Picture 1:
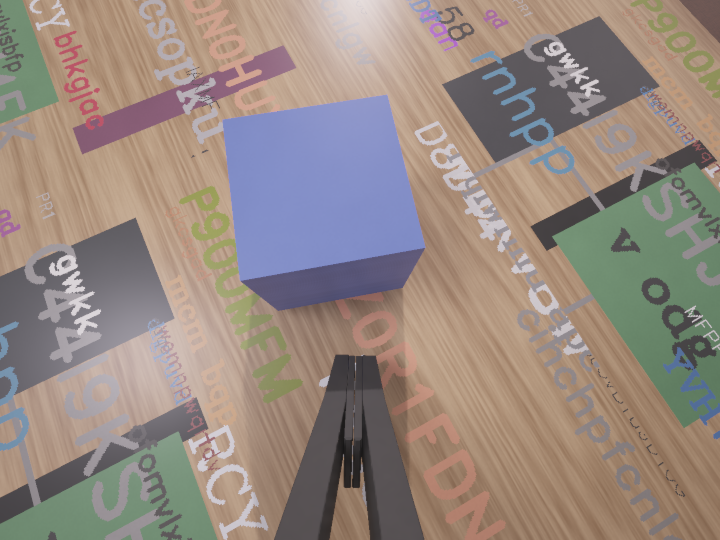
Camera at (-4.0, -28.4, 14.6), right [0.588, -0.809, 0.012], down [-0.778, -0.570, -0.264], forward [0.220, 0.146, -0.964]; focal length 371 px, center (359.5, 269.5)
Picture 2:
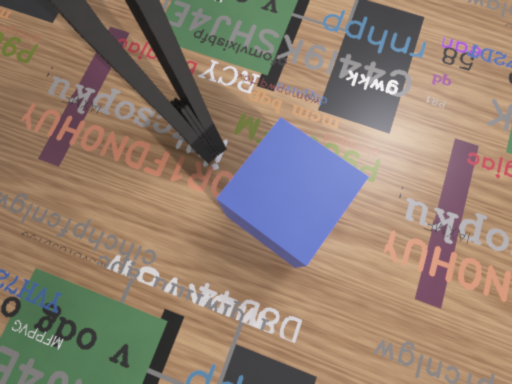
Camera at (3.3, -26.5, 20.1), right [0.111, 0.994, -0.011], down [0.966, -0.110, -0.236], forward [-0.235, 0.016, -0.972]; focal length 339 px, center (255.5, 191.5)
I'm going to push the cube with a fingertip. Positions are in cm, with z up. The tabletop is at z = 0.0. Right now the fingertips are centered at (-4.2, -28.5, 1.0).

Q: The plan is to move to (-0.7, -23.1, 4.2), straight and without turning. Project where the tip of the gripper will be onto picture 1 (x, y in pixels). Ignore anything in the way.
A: (279, 179)

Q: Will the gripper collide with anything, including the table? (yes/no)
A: yes

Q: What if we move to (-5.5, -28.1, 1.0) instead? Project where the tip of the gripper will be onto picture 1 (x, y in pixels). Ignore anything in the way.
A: (323, 402)

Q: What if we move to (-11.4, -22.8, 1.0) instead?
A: (86, 455)
